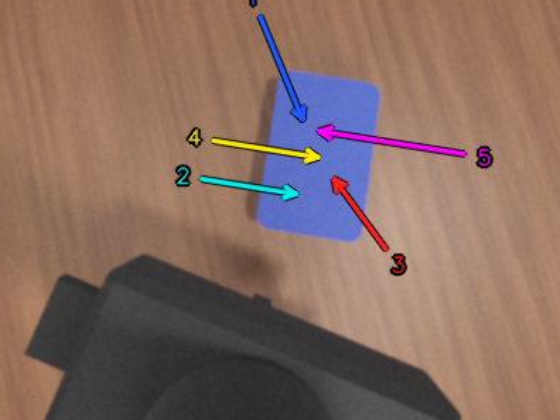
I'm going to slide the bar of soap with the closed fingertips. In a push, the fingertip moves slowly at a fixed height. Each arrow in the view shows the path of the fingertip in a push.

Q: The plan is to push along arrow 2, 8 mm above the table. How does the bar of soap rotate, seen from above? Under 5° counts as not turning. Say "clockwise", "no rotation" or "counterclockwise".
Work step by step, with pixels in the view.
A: The push goes from [202, 179] to [295, 194].
In the view, it goes mostly right.
The center of mass is at [317, 156].
The push's line passes below the center of mass.
Pushing right, below the center of mass, turns it counterclockwise.
Answer: counterclockwise
